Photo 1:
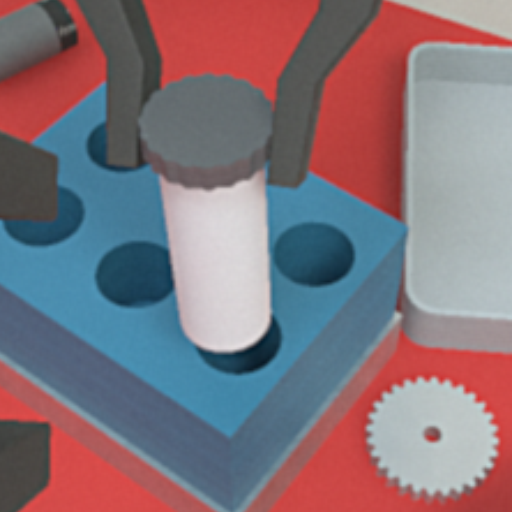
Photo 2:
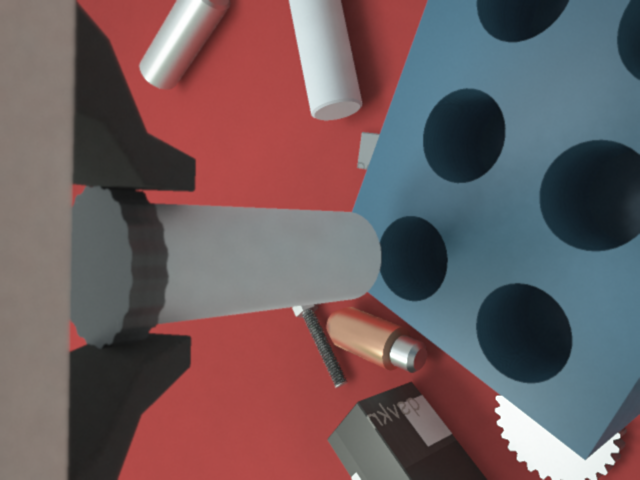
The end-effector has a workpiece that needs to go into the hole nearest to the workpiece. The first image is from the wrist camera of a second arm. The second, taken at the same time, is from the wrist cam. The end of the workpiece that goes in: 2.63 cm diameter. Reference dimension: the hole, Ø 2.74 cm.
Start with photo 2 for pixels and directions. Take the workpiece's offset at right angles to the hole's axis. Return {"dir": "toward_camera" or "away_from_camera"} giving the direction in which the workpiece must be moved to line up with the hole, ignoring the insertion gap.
{"dir": "toward_camera"}

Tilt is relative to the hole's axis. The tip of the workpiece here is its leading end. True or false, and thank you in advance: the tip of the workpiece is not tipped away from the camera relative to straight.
False

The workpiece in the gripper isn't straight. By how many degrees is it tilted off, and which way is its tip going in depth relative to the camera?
2°, tip away from the camera

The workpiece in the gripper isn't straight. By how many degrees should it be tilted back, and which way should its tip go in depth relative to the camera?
2°, tip toward the camera

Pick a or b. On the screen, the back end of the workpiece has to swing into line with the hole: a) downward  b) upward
a

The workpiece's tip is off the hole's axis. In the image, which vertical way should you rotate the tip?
Up

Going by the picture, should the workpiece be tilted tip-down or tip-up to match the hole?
tip-up

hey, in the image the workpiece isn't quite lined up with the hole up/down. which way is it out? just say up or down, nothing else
up
